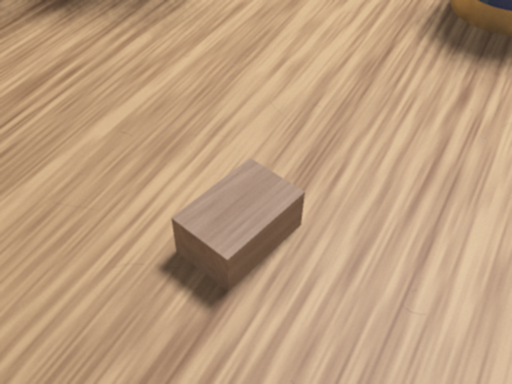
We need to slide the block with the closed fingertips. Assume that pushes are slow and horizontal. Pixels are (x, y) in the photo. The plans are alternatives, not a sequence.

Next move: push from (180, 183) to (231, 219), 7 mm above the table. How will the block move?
It slides along with almost no turn.

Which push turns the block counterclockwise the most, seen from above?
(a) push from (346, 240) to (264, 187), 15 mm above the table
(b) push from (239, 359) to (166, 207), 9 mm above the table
(a)
